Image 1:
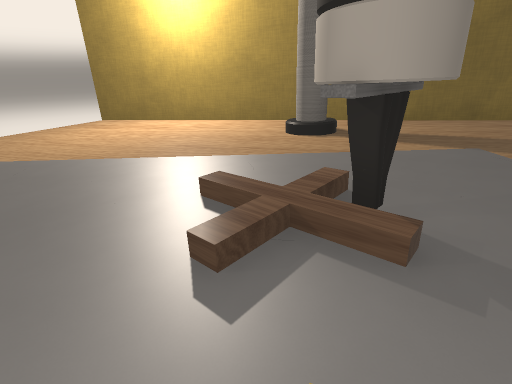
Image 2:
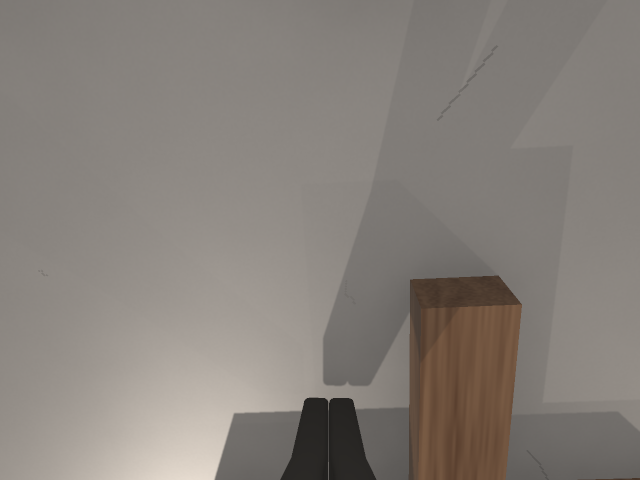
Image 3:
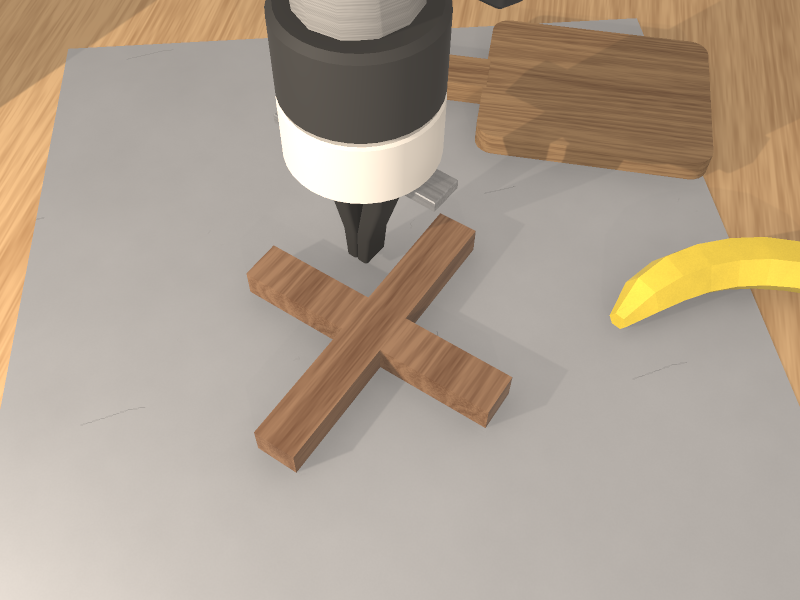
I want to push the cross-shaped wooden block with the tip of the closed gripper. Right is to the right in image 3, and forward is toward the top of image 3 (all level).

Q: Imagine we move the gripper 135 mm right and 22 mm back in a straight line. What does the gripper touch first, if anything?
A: The cross-shaped wooden block
